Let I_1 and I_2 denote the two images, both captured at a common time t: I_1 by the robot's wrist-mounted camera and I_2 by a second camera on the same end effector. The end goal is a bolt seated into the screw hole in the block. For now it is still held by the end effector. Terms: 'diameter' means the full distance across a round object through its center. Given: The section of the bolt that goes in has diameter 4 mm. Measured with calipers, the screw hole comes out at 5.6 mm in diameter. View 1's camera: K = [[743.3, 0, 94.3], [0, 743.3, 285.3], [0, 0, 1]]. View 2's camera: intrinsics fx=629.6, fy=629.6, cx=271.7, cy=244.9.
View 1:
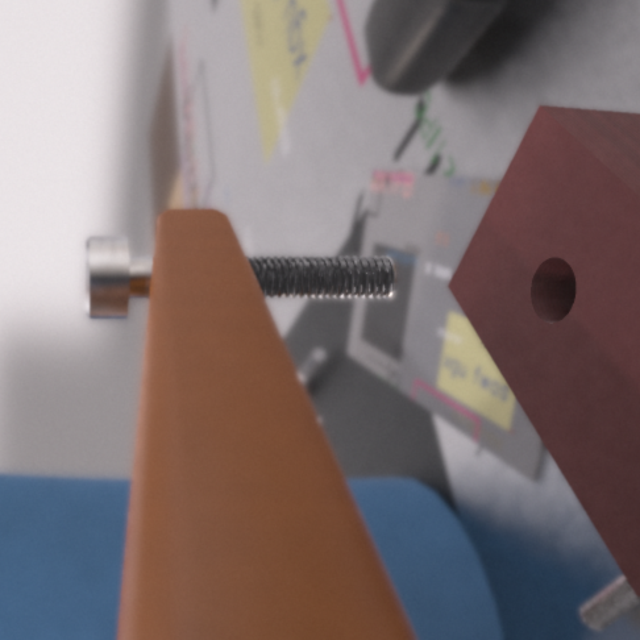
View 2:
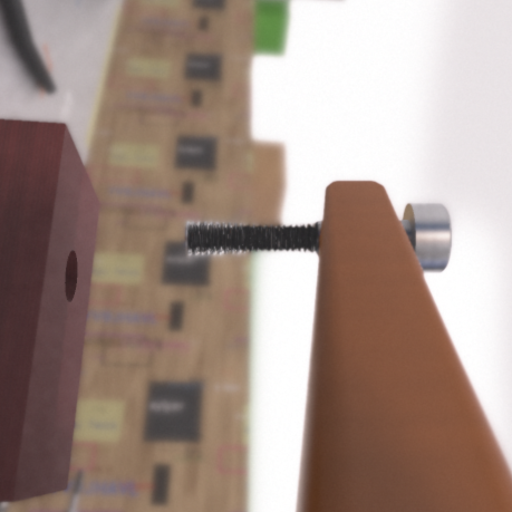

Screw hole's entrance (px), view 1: (552, 290)
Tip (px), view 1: (388, 277)
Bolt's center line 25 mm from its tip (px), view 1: (108, 277)
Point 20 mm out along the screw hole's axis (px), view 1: (321, 275)
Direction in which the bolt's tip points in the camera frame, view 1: [1.00, 0.00, 0.00]
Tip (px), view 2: (186, 238)
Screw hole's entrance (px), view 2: (71, 276)
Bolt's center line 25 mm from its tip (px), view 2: (424, 238)
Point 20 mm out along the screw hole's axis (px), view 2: (259, 284)
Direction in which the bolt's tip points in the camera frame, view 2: [-1.00, 0.00, 0.00]
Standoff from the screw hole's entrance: 12 mm
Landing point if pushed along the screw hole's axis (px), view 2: (70, 232)
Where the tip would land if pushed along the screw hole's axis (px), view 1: (516, 285)
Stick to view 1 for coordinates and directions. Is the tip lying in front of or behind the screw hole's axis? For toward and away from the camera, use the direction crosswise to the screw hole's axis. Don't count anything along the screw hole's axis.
Behind
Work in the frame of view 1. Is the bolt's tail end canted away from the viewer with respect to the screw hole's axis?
Yes
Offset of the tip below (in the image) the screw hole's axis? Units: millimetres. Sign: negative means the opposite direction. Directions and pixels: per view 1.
0
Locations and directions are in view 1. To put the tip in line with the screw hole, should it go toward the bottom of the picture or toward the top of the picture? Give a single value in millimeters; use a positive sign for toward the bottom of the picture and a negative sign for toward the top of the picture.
0
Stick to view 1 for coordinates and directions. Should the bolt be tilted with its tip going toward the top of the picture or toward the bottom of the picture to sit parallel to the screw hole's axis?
Down
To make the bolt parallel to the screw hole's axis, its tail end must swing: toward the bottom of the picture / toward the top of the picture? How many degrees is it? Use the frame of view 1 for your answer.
Up, 3.6 deg
